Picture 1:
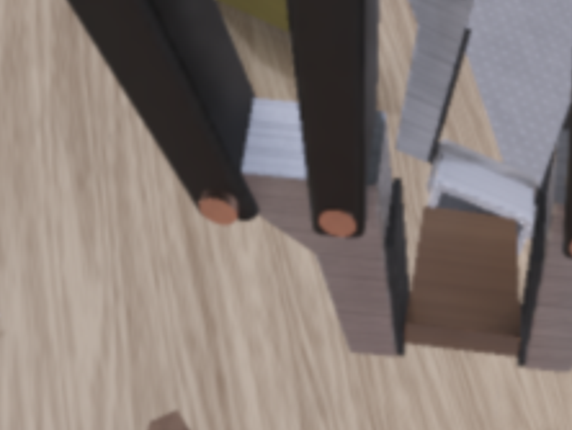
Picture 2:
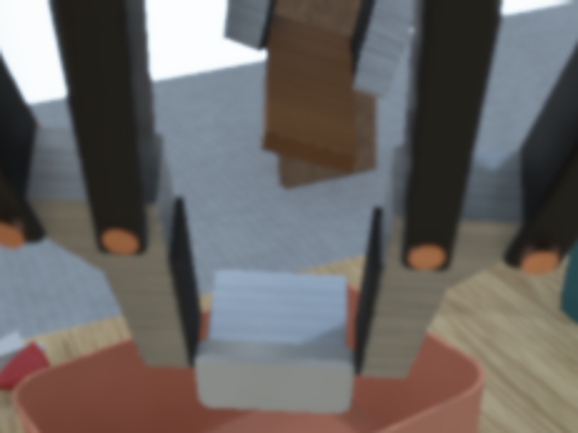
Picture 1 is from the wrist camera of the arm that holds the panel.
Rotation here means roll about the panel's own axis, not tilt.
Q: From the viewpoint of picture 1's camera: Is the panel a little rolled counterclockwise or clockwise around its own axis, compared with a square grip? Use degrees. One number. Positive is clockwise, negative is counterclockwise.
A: 3
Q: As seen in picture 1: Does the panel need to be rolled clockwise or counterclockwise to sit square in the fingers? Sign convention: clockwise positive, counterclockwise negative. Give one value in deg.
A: -3
